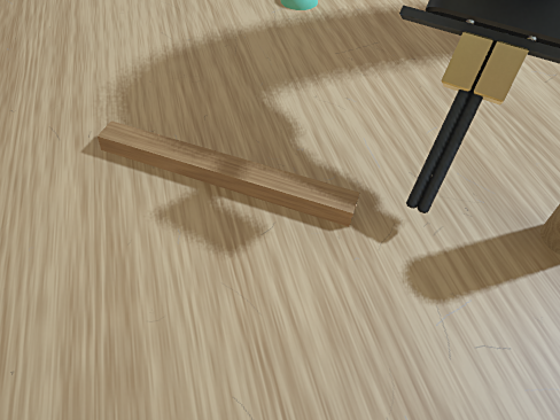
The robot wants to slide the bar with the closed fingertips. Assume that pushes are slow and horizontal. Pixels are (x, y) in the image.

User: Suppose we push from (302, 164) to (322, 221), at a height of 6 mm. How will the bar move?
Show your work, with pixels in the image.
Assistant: In the image, it goes mostly down.
The center of mass is at (220, 169).
The push's line passes right of the center of mass.
Pushing down, right of the center of mass, turns it clockwise.
Answer: It slides, and turns clockwise by about 15° (seen from above).
